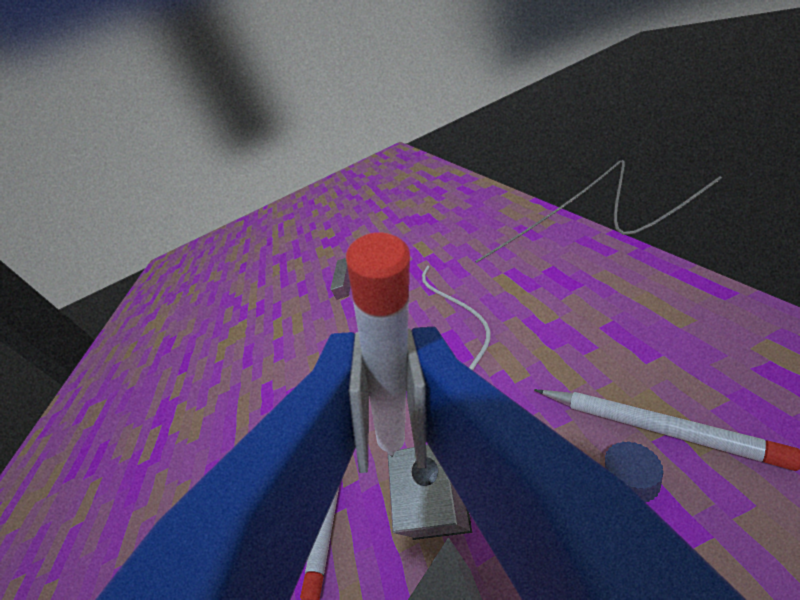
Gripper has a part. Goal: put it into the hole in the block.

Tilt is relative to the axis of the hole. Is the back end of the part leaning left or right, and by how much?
Right, 19°
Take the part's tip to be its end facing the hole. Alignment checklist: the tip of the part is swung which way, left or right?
left
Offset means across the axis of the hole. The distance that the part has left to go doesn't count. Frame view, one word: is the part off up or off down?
down
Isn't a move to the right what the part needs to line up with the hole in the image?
Yes
